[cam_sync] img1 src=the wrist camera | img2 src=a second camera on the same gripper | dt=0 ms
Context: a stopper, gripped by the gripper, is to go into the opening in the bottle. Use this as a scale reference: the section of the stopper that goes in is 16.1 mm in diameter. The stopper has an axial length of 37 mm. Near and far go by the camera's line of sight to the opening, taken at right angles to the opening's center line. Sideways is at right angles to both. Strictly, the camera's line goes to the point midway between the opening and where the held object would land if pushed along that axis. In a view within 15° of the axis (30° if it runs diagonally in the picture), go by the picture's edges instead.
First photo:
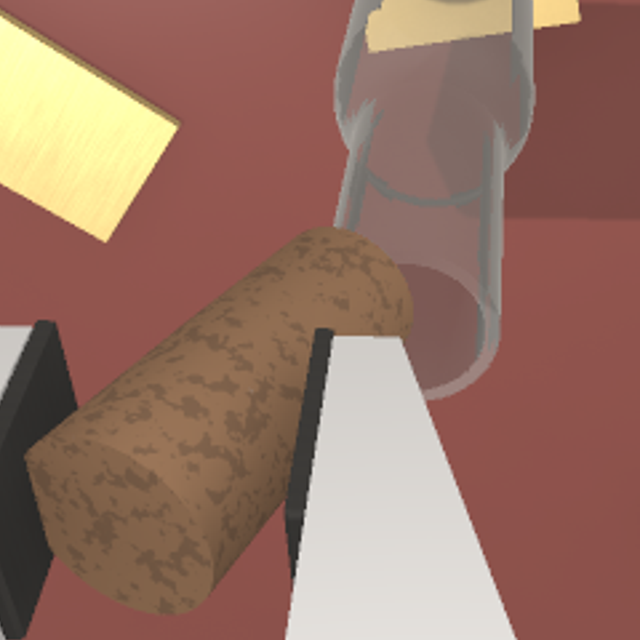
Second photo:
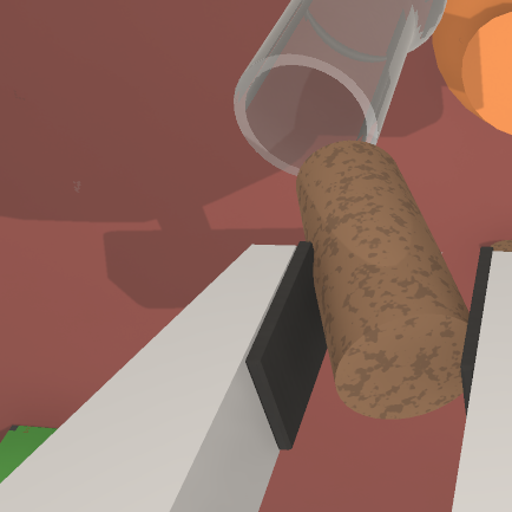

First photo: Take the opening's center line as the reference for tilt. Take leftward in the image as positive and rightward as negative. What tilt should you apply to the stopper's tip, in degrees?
21.7°
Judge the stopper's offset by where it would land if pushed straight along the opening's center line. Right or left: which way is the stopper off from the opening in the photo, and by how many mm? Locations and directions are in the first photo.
Left, 6.6 mm
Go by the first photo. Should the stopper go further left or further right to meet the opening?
right
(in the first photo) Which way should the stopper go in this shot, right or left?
It should go right.
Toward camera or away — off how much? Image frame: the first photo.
6.5 mm toward the camera.
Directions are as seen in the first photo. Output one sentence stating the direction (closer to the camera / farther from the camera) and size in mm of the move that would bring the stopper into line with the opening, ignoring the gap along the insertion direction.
Move it 6.5 mm farther from the camera.
